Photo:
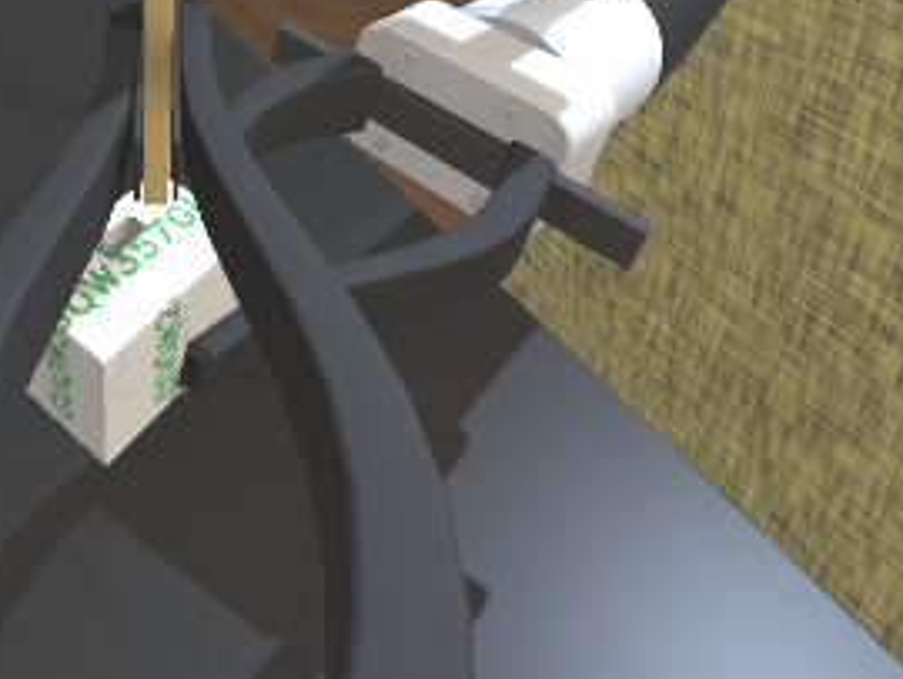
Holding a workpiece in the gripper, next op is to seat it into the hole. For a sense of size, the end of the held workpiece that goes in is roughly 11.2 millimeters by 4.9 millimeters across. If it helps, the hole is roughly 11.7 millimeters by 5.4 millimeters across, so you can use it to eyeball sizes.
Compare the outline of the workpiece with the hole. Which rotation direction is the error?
Counterclockwise
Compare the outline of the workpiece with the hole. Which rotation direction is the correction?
Clockwise
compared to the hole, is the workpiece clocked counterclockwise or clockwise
counterclockwise
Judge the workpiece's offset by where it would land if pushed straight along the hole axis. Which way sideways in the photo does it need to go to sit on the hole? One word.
left
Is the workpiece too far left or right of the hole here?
right
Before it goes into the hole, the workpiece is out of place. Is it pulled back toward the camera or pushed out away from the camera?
Pushed out
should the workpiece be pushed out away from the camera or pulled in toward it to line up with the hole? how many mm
pulled in toward the camera, 3 mm
